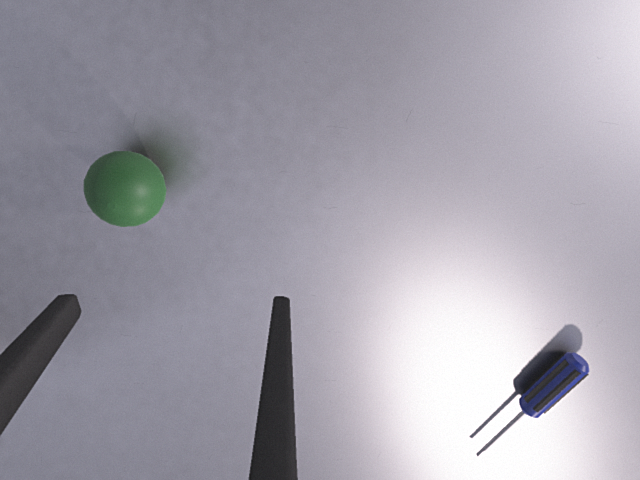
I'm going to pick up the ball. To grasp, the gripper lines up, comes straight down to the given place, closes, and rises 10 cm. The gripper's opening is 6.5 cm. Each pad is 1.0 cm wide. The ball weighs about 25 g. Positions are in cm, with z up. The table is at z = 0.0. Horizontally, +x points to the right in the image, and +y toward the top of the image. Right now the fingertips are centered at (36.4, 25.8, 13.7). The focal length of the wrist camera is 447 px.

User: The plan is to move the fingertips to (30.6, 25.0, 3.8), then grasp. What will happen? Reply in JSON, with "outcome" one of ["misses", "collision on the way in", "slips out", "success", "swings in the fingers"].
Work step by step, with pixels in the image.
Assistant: Open fingertips: (59, 199) and (181, 201)
Their height above the table: 3.8 cm
Way in: clear.
The fingers overlap it by 0.5 cm from their tips.
They meet a corner or a slope.
That's too steep for friction to hold.
Answer: {"outcome": "slips out"}

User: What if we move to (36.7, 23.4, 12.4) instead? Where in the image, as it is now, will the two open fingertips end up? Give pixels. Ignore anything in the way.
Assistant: (119, 331) and (287, 333)

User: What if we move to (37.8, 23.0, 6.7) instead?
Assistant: (186, 260) and (316, 261)
